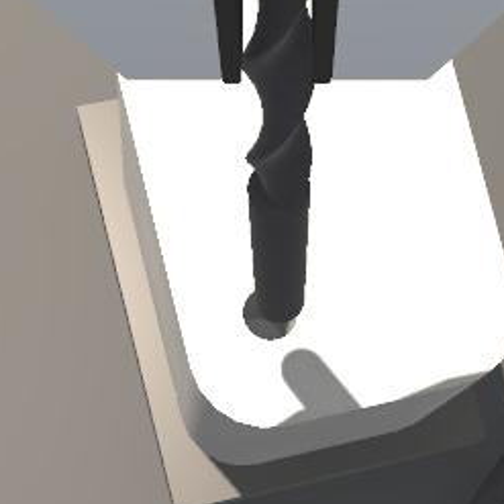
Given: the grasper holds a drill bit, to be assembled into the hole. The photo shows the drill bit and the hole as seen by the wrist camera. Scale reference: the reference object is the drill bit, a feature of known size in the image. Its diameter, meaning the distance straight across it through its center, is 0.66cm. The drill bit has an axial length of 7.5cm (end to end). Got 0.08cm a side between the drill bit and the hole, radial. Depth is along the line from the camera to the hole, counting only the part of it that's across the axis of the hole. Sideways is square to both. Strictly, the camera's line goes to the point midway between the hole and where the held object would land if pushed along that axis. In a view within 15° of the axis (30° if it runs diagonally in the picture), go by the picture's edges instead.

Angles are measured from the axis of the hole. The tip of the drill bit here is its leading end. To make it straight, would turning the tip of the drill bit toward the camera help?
No
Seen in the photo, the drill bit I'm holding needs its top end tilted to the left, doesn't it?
No
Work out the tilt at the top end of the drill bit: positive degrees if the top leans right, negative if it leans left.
-8°
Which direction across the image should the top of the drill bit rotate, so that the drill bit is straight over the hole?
Right
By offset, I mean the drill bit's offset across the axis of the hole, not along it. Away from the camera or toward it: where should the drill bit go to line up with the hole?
Away from it
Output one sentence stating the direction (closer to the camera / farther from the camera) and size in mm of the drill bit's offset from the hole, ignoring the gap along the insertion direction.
The drill bit is 2.9 mm closer to the camera.
